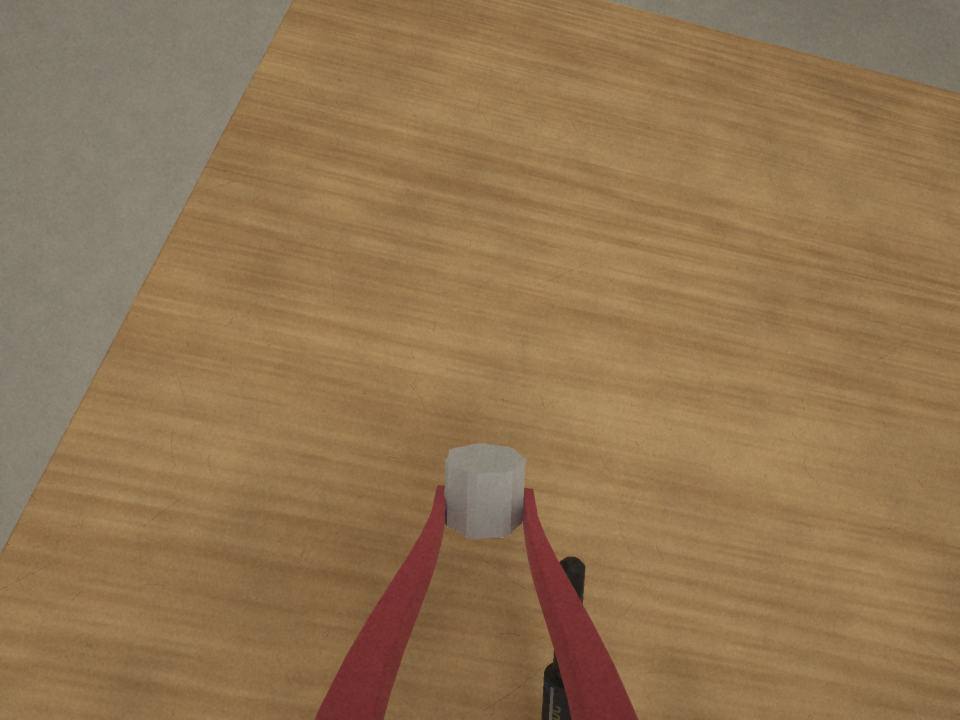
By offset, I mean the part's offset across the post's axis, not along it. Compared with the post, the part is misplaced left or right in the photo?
Left
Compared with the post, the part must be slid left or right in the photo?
Right
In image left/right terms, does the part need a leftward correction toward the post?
No
